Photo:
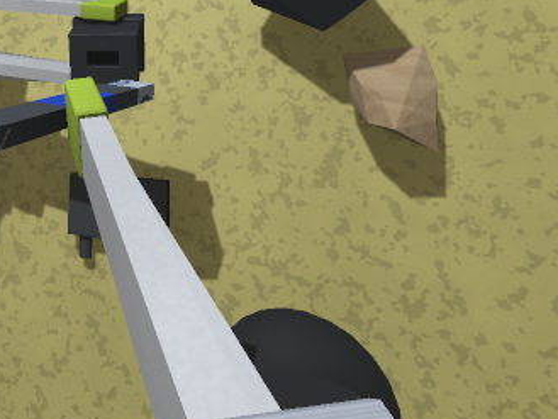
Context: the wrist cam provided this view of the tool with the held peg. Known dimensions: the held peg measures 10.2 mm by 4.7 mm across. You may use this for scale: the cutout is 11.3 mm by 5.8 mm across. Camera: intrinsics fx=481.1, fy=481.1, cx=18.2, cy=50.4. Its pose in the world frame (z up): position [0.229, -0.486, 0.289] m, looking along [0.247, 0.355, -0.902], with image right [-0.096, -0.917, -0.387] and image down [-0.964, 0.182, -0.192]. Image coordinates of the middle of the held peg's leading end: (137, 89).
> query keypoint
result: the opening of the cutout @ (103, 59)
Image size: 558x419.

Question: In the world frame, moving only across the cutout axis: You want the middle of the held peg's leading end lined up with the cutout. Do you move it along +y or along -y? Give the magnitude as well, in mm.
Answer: +y, 13.5 mm
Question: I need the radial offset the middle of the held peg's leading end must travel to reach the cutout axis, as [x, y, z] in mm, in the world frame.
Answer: [1.8, 13.5, 1.4]
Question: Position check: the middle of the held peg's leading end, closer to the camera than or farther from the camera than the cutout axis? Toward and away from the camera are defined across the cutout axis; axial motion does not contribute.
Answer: Closer
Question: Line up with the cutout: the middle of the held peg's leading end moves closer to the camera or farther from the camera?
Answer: Farther
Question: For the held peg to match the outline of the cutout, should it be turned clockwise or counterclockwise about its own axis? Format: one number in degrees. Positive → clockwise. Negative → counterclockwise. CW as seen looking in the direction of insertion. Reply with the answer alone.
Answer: 0.0
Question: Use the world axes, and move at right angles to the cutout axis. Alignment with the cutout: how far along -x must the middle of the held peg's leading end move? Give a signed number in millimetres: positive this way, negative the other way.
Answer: -1.8
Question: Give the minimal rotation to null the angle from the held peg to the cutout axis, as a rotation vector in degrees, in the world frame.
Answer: [20, -16, 10]
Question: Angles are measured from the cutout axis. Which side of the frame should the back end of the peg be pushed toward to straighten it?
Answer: Right
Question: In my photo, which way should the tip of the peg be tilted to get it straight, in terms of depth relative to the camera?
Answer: Toward the camera
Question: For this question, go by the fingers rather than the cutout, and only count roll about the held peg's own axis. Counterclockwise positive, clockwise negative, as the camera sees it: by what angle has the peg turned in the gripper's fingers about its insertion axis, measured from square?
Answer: -9.6°
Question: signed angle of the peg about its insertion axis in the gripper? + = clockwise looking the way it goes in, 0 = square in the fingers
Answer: +9.6°
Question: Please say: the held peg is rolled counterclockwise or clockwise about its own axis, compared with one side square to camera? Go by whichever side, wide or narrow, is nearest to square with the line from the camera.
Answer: Clockwise
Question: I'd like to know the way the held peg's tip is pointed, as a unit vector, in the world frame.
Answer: [0.19, -0.35, -0.92]
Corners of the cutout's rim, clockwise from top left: (87, 52), (118, 51), (119, 67), (87, 67)
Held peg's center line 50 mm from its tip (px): (30, 119)
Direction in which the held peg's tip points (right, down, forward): [0.66, -0.07, 0.75]
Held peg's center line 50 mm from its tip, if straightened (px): (127, 177)
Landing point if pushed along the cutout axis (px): (141, 58)
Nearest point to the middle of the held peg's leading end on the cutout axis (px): (92, 89)
